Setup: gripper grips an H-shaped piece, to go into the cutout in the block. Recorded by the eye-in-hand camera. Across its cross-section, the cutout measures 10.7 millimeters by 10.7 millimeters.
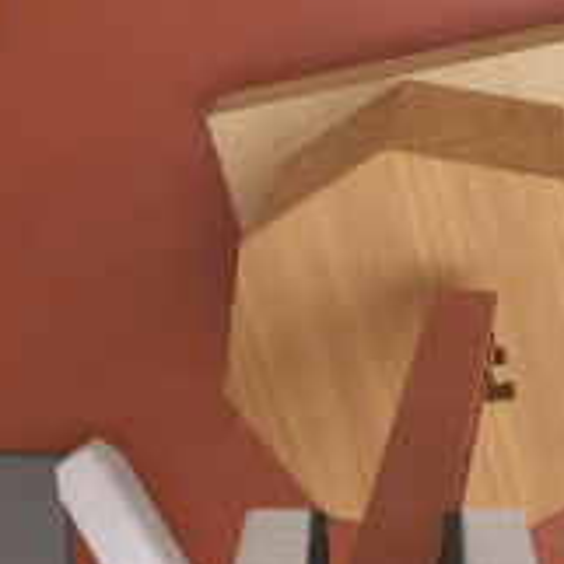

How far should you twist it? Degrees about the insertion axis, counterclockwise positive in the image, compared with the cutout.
+14
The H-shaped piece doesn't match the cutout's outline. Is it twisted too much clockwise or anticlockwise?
clockwise
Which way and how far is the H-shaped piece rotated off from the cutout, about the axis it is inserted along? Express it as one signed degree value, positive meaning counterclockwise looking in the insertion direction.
-14°
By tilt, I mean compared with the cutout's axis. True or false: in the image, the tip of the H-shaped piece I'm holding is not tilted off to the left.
True
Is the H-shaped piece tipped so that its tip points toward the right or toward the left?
Its tip points toward the right.
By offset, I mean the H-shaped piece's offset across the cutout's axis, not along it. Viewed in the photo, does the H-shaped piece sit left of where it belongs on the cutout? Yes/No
Yes
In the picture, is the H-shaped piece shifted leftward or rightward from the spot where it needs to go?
It's shifted leftward.
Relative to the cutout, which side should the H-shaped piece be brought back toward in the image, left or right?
Right
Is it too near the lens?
Yes
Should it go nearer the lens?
No
